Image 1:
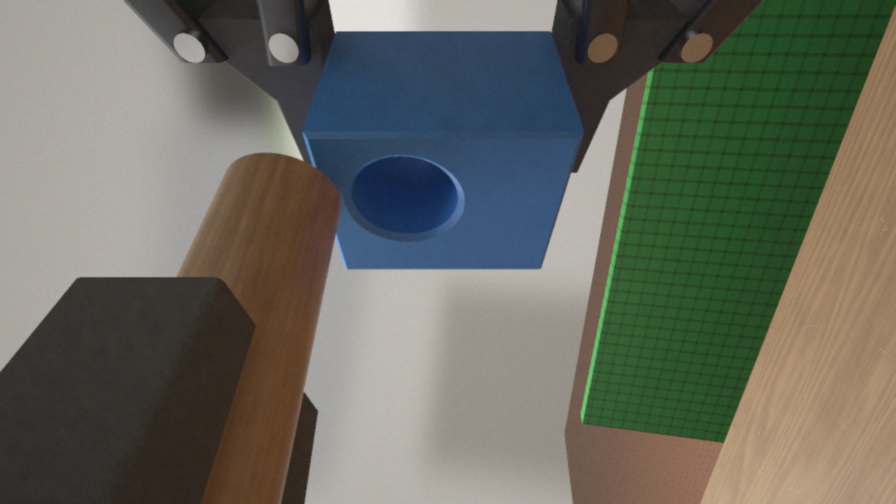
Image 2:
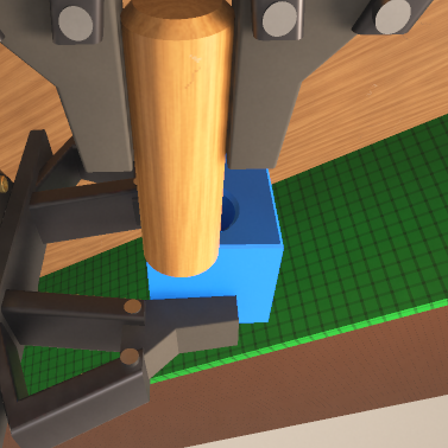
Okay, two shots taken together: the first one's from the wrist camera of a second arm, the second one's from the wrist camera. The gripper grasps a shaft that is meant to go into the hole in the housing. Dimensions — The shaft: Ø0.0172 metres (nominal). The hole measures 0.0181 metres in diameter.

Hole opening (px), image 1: [404, 203]
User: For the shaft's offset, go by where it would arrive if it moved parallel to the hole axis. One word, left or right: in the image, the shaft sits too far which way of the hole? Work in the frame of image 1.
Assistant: left
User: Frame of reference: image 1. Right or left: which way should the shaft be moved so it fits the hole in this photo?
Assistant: right
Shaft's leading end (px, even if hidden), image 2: [181, 254]
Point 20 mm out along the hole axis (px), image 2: [201, 142]
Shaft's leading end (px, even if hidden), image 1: [287, 188]
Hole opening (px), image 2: [200, 208]
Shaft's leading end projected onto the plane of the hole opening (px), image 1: [290, 180]
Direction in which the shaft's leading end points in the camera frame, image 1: [0.00, -0.79, 0.61]
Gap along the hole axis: 2.0 mm
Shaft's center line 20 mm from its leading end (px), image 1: [251, 297]
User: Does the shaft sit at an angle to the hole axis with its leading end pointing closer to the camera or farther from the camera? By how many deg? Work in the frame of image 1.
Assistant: 0°
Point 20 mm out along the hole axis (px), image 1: [396, 304]
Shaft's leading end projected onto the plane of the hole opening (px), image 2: [181, 260]
